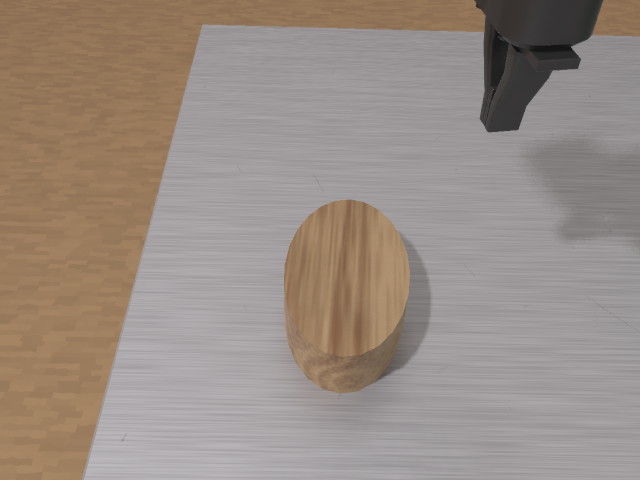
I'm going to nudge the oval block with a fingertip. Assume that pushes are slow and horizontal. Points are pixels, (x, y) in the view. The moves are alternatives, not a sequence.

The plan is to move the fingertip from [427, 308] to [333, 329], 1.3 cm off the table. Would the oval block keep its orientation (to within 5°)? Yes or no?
No

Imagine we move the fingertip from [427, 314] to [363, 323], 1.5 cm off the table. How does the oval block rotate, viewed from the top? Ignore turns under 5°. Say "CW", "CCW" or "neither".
CW

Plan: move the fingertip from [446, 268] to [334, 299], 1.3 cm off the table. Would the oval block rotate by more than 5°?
No.

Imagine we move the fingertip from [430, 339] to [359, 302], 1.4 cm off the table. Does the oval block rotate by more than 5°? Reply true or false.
false

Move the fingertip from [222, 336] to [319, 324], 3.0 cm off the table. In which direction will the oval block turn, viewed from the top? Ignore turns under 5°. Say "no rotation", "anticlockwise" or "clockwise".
anticlockwise

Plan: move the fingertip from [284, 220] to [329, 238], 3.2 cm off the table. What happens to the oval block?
It slides, and turns clockwise by about 15° (seen from above).
